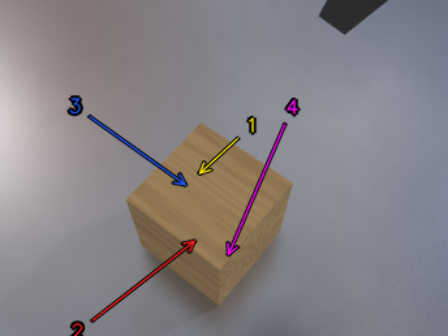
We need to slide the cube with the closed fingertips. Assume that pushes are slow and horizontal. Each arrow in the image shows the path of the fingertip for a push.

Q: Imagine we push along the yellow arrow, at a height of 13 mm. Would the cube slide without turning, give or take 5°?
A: No.
